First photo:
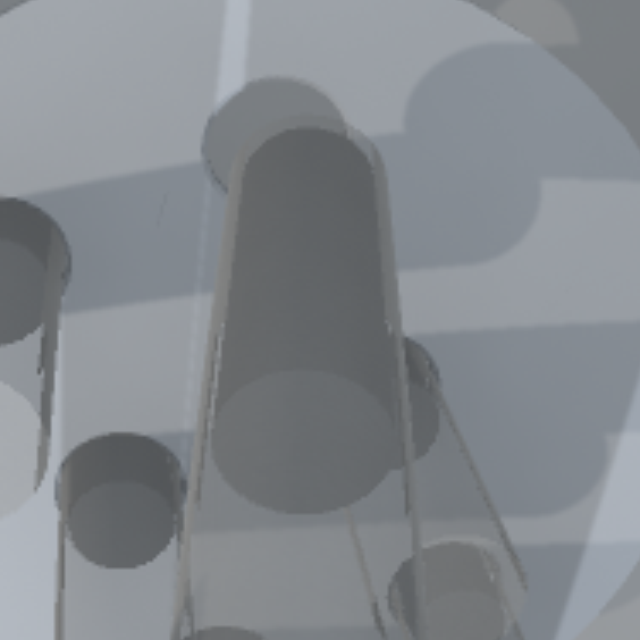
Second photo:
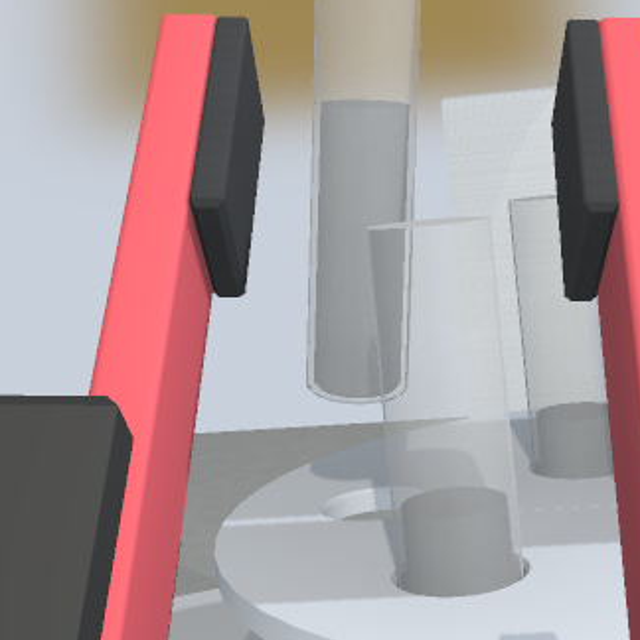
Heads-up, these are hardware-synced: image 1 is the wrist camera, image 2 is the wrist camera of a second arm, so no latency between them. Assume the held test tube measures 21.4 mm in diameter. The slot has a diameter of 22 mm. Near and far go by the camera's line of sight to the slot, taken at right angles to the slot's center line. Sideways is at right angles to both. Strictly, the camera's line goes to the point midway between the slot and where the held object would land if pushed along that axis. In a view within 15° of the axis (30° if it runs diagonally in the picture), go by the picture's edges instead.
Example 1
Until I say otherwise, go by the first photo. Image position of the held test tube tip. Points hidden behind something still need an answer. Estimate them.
[308, 181]

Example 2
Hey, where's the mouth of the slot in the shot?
[278, 148]

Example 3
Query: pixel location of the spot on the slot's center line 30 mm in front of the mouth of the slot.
[304, 211]

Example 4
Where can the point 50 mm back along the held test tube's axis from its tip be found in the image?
[304, 386]

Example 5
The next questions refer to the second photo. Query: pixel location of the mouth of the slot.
[376, 503]

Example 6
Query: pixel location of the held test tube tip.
[356, 388]

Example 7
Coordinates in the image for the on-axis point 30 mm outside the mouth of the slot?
[363, 358]

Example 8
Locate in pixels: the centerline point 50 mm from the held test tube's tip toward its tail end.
[363, 153]

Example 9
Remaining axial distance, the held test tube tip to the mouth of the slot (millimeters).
23.7 mm

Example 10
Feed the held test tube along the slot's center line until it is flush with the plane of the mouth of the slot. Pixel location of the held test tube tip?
[367, 502]

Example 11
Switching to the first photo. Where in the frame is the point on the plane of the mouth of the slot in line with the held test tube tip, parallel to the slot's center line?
[287, 135]

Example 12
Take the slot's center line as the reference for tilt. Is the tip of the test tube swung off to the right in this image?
Yes.

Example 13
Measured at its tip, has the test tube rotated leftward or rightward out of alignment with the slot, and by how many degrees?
Rightward, 10°

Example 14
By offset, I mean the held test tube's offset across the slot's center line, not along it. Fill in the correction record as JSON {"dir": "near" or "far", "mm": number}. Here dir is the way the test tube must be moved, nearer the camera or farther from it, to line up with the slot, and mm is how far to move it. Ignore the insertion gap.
{"dir": "far", "mm": 1.4}

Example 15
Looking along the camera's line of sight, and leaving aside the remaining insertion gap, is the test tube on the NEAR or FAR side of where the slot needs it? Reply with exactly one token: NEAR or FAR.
NEAR

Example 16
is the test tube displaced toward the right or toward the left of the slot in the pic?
toward the right

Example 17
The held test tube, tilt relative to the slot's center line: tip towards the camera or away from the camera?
towards
